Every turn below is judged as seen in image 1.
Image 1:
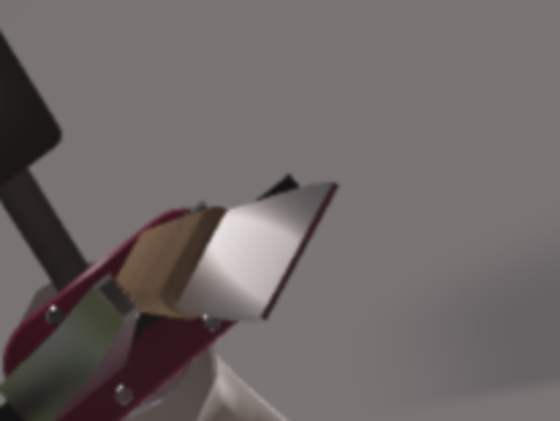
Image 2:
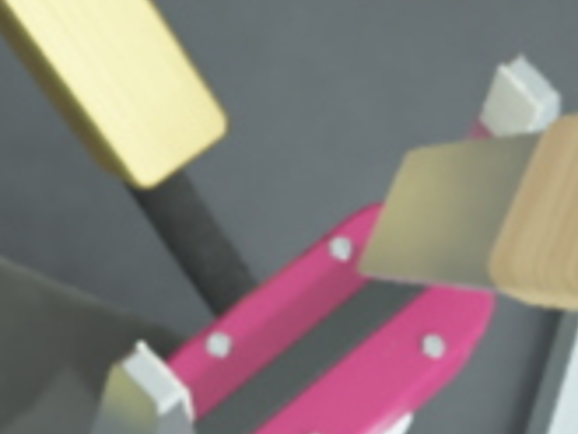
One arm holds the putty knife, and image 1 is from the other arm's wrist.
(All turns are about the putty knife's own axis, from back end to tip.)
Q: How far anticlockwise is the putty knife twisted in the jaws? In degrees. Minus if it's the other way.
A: 22
